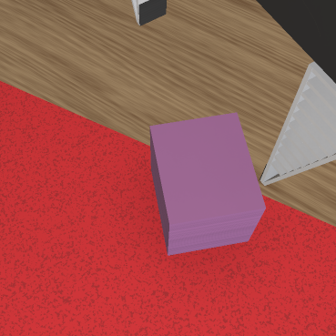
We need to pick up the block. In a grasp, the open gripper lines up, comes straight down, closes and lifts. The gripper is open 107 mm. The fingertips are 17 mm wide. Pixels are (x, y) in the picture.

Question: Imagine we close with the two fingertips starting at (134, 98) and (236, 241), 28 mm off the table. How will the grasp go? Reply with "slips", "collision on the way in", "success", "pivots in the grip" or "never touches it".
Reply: success
